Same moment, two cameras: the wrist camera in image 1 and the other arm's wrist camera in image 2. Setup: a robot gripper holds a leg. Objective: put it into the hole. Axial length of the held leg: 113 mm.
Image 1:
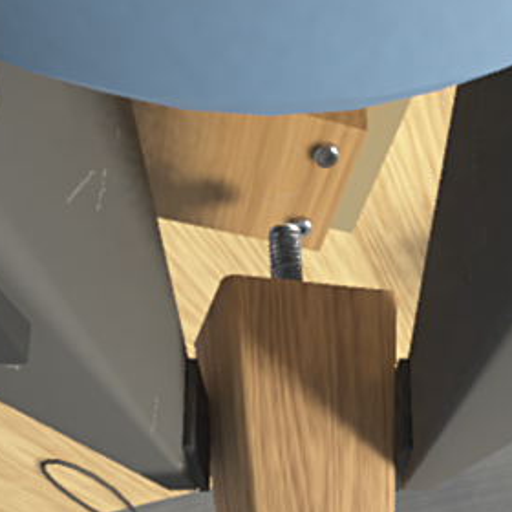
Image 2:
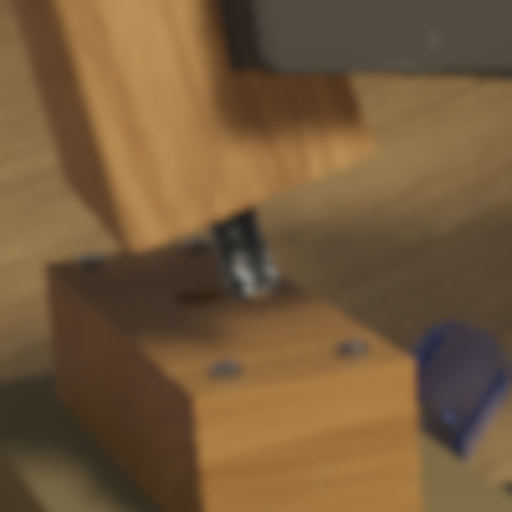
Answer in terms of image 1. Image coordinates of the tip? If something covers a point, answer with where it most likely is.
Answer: x=284, y=232
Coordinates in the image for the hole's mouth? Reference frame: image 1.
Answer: x=103, y=139
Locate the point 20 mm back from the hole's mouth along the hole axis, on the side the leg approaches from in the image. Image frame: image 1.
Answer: x=97, y=238
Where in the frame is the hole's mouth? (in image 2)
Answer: x=200, y=297
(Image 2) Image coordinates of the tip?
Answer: x=254, y=286
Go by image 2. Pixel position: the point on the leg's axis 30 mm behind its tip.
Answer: x=175, y=48
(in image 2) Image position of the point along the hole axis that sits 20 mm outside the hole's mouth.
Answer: x=186, y=144
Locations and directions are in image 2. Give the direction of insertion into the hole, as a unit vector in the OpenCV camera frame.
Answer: [0.06, 0.93, 0.35]
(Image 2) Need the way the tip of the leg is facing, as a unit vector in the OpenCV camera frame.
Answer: [0.26, 0.82, 0.51]
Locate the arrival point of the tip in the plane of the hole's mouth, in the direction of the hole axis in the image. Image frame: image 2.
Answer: x=260, y=357
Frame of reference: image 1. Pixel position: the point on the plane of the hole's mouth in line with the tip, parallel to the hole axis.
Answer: x=283, y=193
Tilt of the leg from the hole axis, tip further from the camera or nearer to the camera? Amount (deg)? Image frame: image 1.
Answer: Nearer, 15.9 degrees
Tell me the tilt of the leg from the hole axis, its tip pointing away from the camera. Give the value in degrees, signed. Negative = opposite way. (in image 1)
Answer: -15.9
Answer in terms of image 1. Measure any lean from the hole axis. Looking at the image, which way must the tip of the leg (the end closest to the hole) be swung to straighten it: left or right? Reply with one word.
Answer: right
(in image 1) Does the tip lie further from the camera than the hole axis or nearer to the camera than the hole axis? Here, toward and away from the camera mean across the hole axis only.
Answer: Further
